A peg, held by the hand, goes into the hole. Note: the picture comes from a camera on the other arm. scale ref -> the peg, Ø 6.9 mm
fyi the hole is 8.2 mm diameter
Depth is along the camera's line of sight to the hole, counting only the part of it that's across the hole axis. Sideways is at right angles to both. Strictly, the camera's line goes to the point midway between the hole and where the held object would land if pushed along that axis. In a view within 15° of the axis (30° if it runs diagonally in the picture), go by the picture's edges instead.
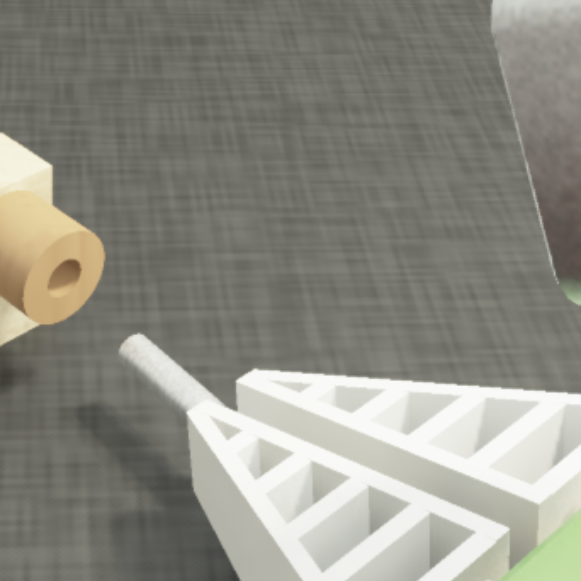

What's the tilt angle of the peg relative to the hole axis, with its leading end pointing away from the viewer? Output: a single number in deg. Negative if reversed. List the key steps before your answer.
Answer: If it were straight, the peg would be seen about 57° from end-on
It's seen about 52° from end-on
Its tail end leans 57 - 52 = 5° toward the viewer, so its leading end points away from the viewer
Final answer: +5
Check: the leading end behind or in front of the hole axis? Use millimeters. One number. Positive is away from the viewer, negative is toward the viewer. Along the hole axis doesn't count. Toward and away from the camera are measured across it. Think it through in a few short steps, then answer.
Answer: Leading end at (130, 347), hole at (64, 278)
Gap along the axis ≈ 12.4 mm
Pushed straight in, it lands at (88, 316)
Its miss has a component of 41.7 px away from the viewer
Scale that way ≈ 3.08 px/mm
Offset = 41.7 / 3.08 = 13.5 mm
Final answer: +13.5
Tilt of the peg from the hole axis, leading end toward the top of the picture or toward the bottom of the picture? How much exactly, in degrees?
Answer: Up, 4°
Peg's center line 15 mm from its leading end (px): (178, 390)
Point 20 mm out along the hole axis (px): (136, 329)
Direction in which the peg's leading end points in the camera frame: [-0.61, -0.45, 0.65]
